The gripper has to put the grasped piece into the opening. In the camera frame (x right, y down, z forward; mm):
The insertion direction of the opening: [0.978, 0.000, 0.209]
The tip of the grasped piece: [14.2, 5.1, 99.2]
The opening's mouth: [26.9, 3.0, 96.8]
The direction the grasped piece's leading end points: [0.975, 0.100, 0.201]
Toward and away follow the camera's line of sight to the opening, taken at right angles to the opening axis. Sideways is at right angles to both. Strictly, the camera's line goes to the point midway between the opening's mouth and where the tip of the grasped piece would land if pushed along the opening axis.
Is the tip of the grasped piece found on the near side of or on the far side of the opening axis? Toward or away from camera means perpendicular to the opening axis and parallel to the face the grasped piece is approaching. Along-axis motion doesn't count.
far side
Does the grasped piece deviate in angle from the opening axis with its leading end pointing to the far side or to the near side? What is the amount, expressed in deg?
0 deg
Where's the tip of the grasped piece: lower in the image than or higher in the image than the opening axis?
lower
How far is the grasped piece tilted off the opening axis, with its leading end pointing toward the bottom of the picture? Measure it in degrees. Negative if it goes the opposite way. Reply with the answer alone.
6
